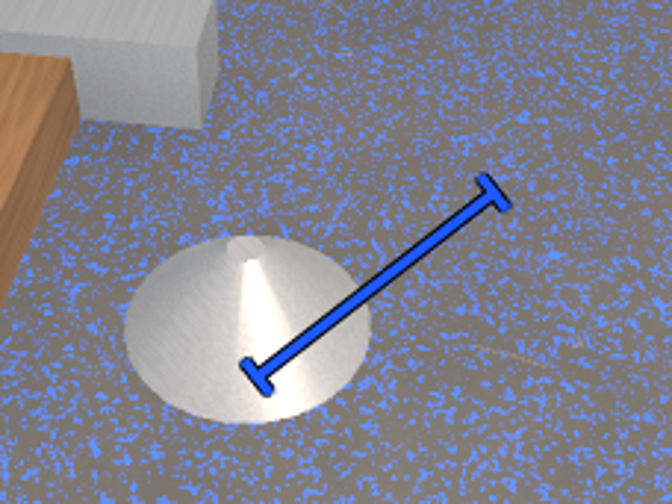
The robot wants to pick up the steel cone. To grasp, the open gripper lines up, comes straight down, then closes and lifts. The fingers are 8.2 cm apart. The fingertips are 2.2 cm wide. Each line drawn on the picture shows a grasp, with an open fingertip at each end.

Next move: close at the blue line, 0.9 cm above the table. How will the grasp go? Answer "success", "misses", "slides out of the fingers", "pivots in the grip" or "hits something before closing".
hits something before closing
